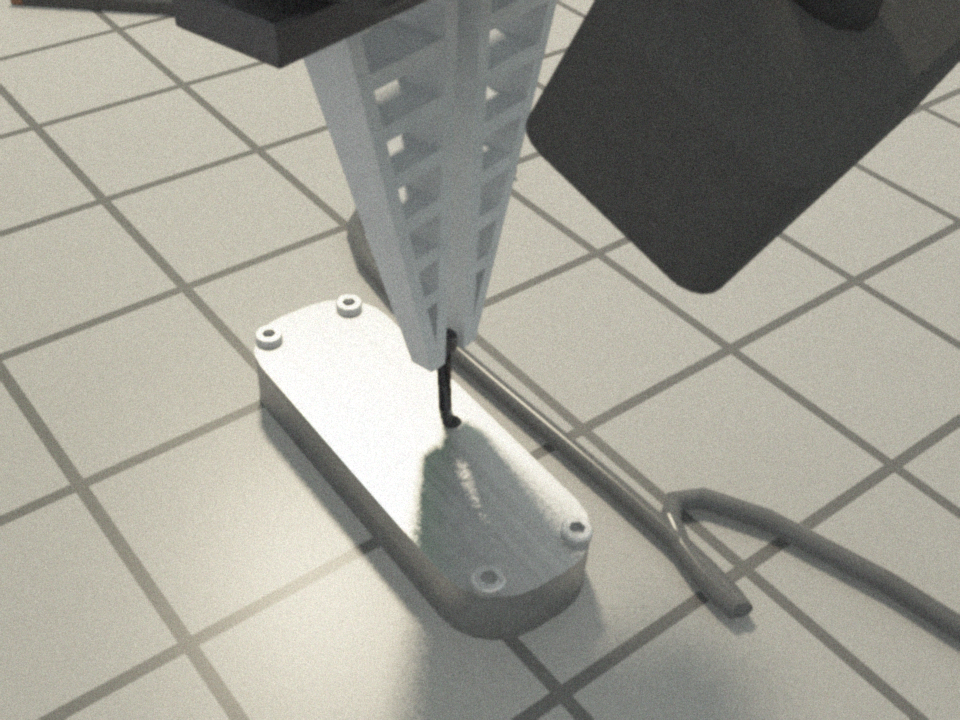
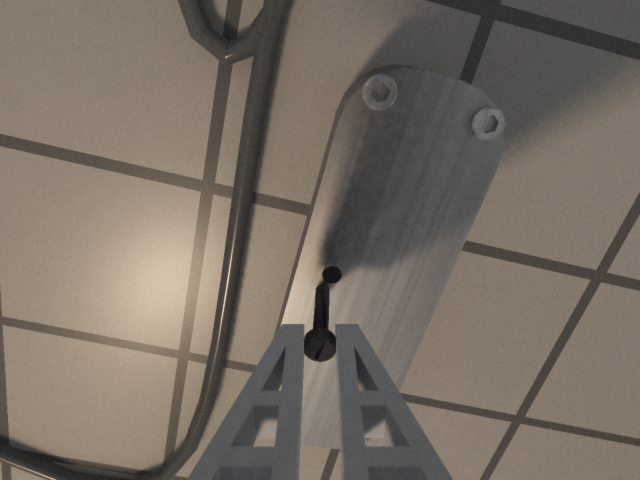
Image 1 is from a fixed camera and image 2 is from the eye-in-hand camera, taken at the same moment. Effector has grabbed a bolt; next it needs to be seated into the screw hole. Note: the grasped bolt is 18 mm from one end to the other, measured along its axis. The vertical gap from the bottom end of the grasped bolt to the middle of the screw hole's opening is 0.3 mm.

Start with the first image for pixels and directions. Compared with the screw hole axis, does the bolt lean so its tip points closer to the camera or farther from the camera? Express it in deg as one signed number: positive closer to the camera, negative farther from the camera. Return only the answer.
5
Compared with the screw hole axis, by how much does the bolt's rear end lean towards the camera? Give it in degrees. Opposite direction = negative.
-5
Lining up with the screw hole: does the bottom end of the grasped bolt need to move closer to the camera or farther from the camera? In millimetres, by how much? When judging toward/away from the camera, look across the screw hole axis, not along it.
3.6 mm closer
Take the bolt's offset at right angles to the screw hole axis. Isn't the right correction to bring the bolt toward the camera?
Yes
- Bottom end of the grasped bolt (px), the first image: (445, 408)
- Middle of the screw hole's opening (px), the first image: (451, 421)
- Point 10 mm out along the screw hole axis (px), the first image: (453, 384)
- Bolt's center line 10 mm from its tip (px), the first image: (443, 368)
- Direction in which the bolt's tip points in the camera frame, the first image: [0.01, 0.81, 0.59]
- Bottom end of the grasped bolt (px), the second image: (322, 289)
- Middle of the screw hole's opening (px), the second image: (331, 275)
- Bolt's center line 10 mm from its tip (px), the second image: (321, 320)
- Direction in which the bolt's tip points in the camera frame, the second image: [0.03, -0.49, 0.87]
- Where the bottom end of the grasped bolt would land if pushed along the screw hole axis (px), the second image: (322, 288)
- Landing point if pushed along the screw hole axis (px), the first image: (445, 409)
